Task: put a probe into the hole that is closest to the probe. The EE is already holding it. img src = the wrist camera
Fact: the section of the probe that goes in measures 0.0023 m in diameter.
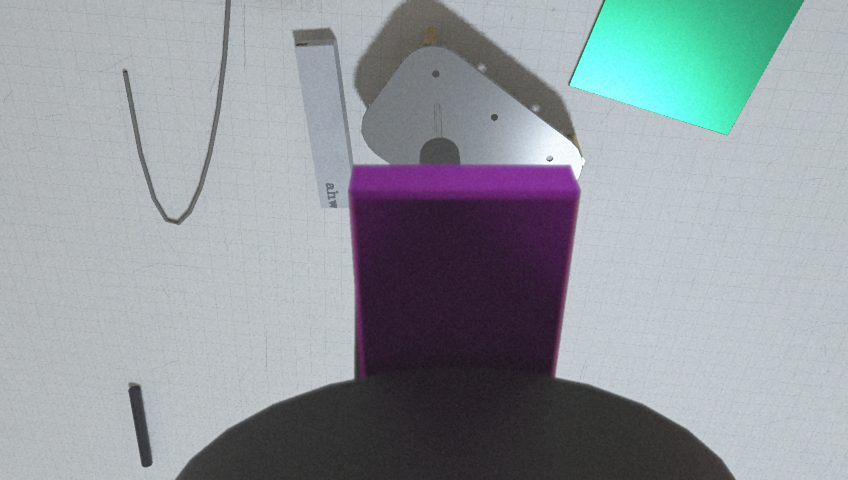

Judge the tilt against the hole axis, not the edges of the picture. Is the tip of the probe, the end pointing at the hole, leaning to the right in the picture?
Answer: No

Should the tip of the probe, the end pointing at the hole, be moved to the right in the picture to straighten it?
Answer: Yes

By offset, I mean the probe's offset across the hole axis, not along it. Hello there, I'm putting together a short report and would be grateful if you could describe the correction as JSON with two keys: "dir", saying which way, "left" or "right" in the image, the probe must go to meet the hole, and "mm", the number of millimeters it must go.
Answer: {"dir": "left", "mm": 1.9}

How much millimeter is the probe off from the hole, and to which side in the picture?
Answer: 1.9 mm to the right

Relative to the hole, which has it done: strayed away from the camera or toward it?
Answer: toward

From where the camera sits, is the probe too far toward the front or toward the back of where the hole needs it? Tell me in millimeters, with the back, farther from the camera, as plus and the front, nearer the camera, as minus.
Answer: -5.3 mm
